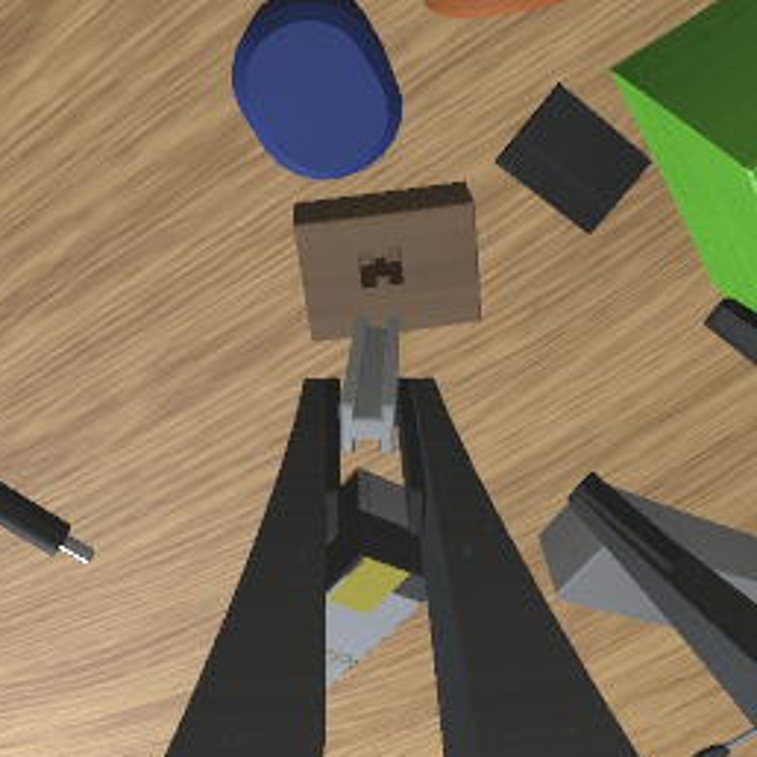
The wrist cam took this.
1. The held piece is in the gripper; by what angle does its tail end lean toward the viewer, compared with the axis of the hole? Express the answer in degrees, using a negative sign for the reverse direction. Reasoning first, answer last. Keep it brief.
Tip at (377, 335)
30 mm back along its center line: (369, 404)
If it were straight, that would be at (389, 429)
The difference has a component of 25.0 px toward the viewer
At about 4.69 px/mm, that's 25.0 / 4.69 = 5.3 mm
Its tail end leans asin(5.3 / 30) = 10° that way, so its tip points away from the viewer
So: 10
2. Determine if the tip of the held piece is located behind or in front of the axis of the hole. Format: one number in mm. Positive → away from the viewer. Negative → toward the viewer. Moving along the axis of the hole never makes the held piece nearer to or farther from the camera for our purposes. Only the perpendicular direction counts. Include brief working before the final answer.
Tip at (377, 335), hole at (381, 267)
Gap along the axis ≈ 26.5 mm
Pushed straight in, it lands at (370, 274)
Its miss has a component of 5.3 px away from the viewer
Scale that way ≈ 3.88 px/mm
Offset = 5.3 / 3.88 = 1.4 mm
So: 1.4
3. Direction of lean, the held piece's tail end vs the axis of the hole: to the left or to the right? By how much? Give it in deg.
5° left
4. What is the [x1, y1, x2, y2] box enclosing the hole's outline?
[357, 246, 404, 288]
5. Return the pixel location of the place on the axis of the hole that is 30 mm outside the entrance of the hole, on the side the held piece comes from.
(391, 337)
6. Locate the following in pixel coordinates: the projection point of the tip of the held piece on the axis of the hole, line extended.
(390, 328)
